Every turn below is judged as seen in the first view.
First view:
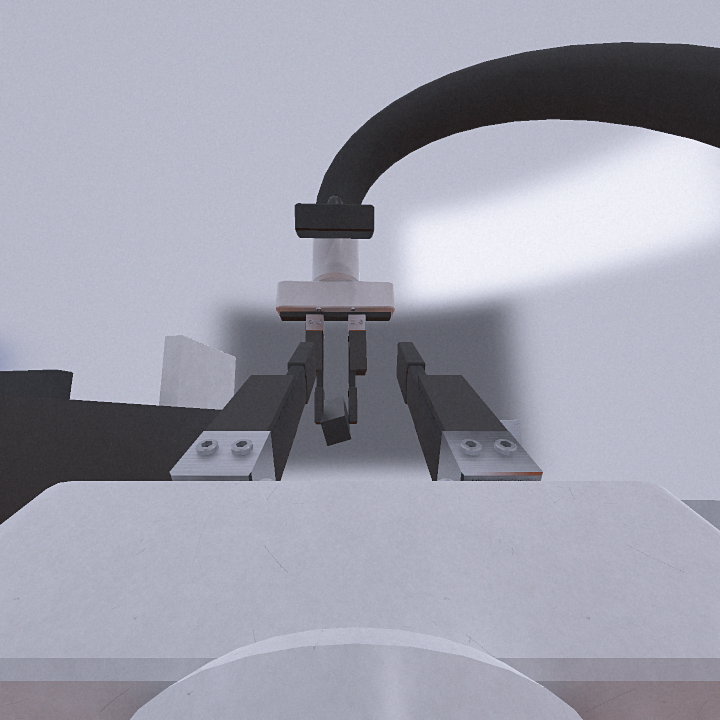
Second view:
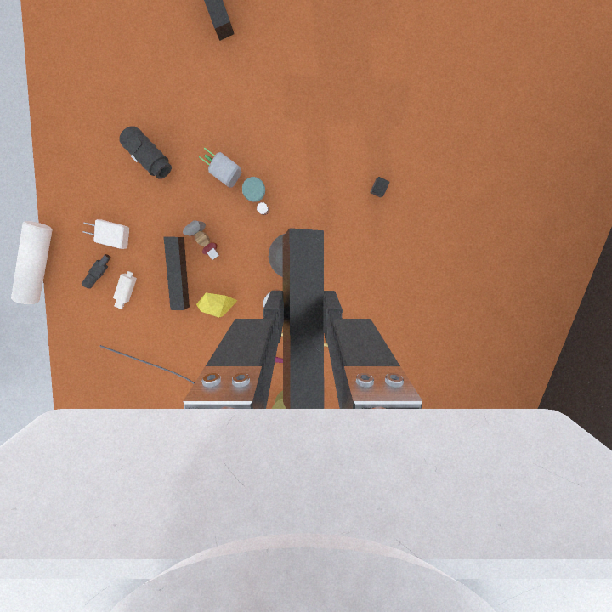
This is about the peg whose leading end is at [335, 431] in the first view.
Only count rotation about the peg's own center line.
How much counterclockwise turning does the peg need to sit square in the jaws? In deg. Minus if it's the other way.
-16
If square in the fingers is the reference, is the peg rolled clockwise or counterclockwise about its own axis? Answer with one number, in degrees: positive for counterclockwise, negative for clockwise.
16
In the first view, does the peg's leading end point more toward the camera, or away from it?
toward
